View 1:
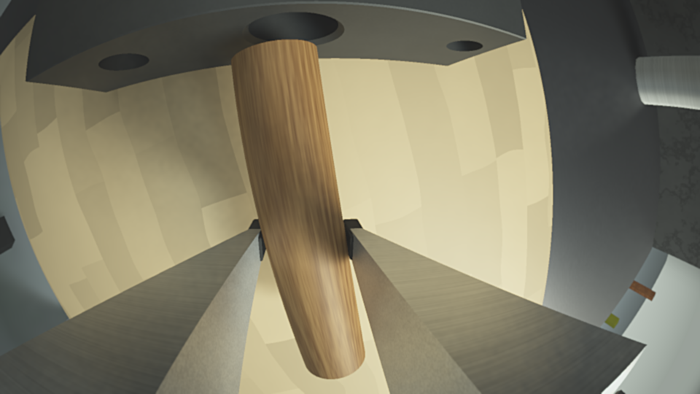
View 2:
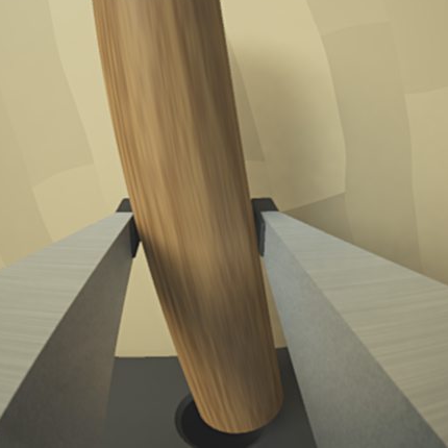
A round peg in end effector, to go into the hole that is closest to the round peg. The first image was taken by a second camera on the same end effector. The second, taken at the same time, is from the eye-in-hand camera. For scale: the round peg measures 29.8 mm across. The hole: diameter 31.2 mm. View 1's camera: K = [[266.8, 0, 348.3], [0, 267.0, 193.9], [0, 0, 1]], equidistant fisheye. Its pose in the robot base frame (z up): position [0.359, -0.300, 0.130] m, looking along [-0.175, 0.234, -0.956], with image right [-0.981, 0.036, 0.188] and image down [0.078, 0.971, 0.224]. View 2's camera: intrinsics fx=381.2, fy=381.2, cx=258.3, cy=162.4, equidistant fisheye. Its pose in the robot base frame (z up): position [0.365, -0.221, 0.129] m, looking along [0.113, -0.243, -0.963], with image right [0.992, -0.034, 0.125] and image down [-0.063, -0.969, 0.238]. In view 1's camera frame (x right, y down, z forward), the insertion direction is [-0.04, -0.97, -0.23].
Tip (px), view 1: (274, 55)
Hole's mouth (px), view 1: (293, 33)
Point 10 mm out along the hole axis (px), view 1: (293, 59)
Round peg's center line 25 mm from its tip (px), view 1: (283, 125)
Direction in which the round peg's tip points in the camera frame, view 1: [-0.14, -0.96, -0.24]
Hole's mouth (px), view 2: (223, 415)
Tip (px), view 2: (240, 399)
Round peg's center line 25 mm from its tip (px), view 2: (226, 350)
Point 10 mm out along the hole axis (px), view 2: (220, 398)
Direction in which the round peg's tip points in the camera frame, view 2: [0.14, 0.95, 0.26]
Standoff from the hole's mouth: 8.0 mm
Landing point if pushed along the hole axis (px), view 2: (241, 412)
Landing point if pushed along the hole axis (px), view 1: (274, 34)
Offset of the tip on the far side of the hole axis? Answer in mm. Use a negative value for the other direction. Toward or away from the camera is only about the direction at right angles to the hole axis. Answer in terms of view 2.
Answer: 0.6
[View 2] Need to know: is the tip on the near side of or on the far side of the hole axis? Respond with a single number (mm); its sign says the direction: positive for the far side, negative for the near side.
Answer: 0.6
